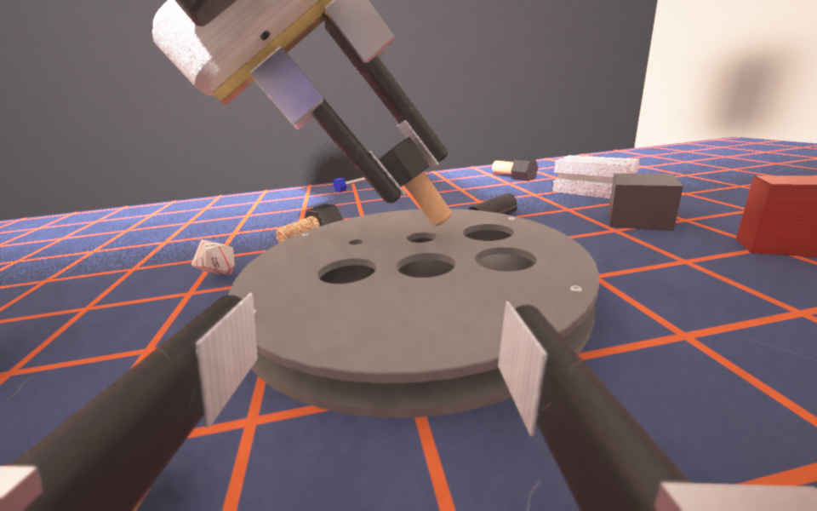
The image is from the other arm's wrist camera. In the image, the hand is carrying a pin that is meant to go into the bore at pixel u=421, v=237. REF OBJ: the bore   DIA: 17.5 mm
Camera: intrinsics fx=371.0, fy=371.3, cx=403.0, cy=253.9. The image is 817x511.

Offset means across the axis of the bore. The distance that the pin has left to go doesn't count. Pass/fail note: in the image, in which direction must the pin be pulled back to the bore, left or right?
Left
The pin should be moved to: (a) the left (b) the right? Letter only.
a
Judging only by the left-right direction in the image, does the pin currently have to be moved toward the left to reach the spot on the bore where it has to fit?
Yes
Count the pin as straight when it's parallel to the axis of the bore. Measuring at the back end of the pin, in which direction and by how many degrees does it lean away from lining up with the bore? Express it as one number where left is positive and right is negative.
+31.2°
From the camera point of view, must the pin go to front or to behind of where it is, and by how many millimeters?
To front, 3.2 mm
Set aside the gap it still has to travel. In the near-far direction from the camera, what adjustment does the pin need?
Move it nearer the camera.
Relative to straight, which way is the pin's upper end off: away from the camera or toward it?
Its upper end is off away from the camera.
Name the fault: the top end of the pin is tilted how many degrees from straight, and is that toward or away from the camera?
7.5 degrees away from the camera
